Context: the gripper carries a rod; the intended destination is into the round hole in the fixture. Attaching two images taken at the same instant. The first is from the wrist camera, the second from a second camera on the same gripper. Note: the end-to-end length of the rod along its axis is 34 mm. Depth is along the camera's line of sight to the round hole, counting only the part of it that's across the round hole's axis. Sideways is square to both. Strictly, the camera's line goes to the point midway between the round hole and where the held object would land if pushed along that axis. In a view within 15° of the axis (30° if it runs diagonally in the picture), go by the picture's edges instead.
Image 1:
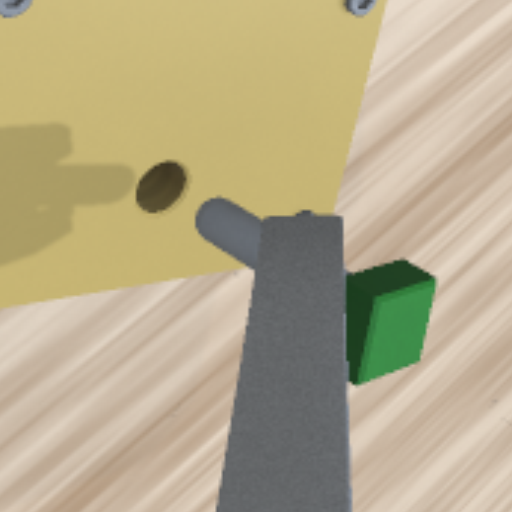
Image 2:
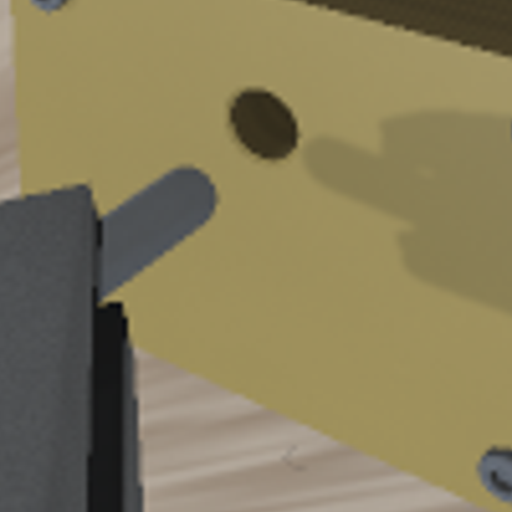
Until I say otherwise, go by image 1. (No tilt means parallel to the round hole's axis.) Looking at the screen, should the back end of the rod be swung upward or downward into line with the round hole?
downward

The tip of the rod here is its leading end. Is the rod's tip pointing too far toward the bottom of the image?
Yes

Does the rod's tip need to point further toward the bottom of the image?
No

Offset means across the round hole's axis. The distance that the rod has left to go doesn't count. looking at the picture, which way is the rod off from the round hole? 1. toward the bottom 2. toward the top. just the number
2

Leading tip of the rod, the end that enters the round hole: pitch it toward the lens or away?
Away
